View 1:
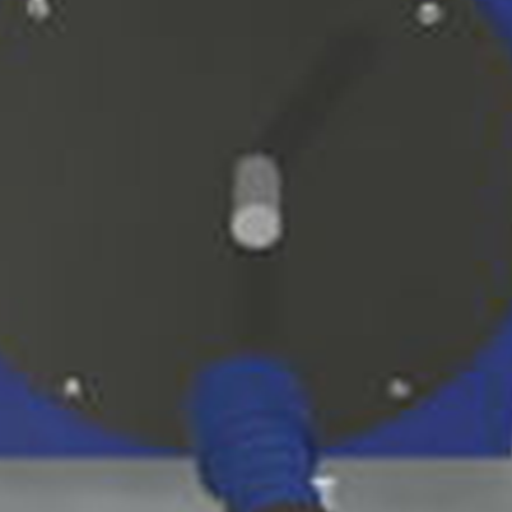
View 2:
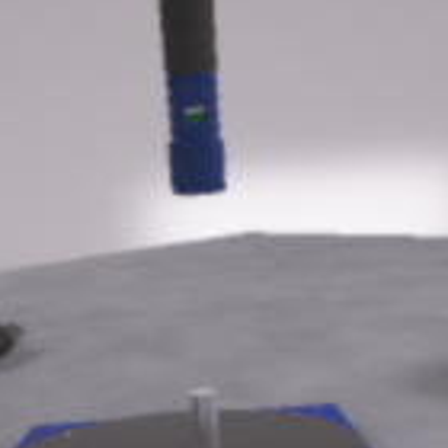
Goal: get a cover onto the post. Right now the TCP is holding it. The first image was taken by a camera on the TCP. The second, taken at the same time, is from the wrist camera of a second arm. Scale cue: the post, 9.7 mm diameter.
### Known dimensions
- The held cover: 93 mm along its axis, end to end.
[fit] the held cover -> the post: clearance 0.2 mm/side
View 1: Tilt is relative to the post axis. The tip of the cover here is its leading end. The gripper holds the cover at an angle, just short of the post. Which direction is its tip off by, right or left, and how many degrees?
Left, 10 degrees

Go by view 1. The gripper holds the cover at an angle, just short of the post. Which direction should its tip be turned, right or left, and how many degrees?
Right, 10 degrees

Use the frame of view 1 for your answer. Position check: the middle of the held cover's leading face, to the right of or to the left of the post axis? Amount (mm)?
left, 2.5 mm

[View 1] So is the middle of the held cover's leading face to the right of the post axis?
no

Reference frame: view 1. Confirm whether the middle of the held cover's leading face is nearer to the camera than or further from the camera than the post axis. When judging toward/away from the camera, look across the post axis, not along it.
nearer
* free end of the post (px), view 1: (256,225)
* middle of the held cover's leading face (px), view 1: (242,403)
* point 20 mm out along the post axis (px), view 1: (256,275)
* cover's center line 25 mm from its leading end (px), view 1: (270,501)
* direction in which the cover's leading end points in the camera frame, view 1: [-0.22, -0.55, 0.80]
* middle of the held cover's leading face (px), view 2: (198,192)
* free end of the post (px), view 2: (201,391)
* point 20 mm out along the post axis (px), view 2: (197,336)
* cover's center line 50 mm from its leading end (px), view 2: (187,18)
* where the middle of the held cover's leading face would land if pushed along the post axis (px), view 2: (213,389)
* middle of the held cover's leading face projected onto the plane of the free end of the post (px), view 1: (244,207)
